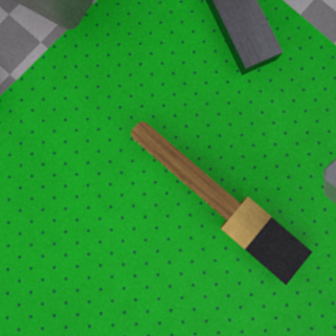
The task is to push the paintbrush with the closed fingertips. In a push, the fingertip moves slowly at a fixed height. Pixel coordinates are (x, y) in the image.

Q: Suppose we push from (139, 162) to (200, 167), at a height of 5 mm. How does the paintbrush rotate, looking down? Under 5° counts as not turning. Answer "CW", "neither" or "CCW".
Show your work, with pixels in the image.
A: In the image, it goes mostly right.
The center of mass is at (227, 206).
The push's line passes above the center of mass.
Pushing right, above the center of mass, turns it clockwise.
Answer: CW
